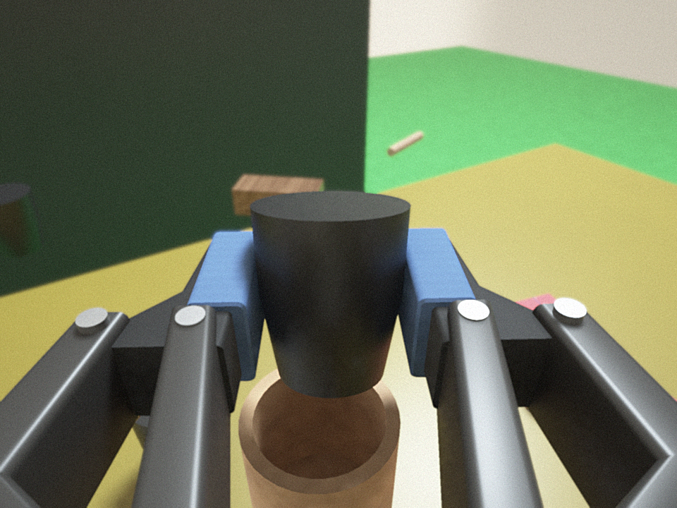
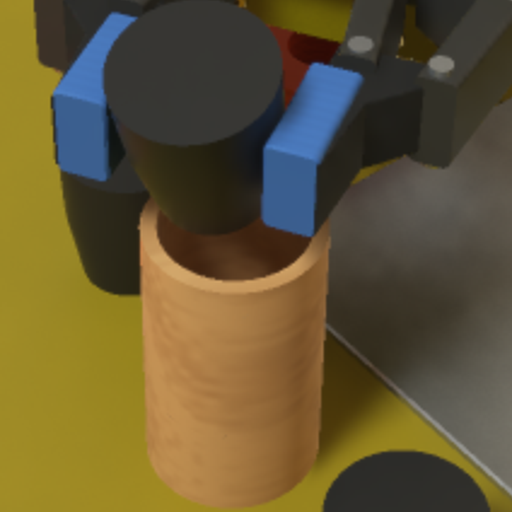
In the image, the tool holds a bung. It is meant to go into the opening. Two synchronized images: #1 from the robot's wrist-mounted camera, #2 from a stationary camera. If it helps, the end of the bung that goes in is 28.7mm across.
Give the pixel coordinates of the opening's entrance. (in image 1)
(319, 416)
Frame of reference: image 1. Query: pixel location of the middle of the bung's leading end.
(331, 367)
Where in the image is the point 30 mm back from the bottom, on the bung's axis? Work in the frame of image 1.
(330, 230)
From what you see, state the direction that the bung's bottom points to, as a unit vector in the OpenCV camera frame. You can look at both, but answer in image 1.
[0.00, 0.96, 0.29]
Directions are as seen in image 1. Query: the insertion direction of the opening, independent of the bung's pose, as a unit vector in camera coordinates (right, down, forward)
[0.01, 0.84, 0.54]
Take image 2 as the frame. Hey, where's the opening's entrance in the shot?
(235, 224)
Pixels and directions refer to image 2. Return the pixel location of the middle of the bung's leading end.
(215, 182)
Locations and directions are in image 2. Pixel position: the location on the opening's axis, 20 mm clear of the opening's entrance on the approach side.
(236, 144)
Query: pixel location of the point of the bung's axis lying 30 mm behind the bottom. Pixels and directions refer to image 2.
(196, 88)
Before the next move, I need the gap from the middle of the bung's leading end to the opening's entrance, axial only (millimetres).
12 mm
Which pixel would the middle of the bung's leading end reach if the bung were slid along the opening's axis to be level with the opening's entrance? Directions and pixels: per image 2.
(215, 230)
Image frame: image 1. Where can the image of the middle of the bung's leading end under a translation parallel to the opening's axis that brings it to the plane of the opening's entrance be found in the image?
(332, 405)
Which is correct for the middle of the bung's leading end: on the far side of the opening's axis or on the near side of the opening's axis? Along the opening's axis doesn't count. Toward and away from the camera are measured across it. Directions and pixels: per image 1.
Far side
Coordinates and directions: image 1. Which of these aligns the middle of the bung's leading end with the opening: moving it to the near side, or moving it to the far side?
Near side
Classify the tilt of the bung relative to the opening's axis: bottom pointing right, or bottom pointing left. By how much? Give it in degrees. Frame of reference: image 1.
Left, 1 degree
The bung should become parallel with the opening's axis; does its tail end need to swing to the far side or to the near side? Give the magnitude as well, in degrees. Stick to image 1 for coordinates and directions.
Near side, 16 degrees
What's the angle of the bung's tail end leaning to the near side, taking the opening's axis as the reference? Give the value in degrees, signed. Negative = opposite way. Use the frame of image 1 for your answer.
-16
